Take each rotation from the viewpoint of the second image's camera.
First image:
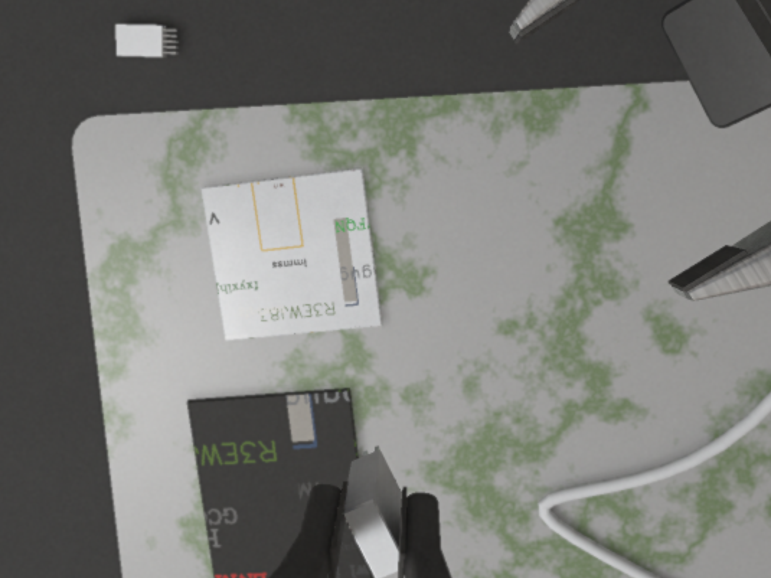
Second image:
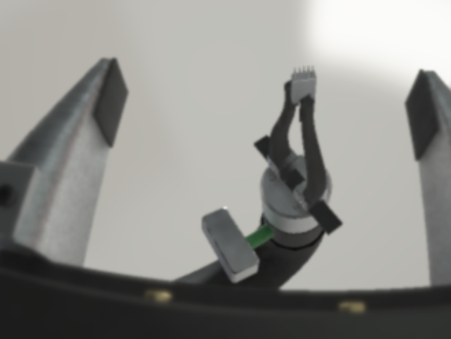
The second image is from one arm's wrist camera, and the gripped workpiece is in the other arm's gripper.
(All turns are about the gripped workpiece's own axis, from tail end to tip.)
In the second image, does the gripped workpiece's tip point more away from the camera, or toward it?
Toward
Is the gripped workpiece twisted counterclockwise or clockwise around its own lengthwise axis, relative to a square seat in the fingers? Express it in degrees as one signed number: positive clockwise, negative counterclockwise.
+30
